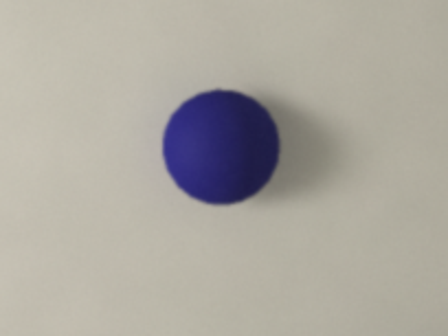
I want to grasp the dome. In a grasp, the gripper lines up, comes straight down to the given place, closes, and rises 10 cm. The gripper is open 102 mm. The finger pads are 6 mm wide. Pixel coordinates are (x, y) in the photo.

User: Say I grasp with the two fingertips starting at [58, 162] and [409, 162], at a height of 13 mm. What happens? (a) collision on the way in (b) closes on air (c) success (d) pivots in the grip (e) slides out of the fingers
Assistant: e
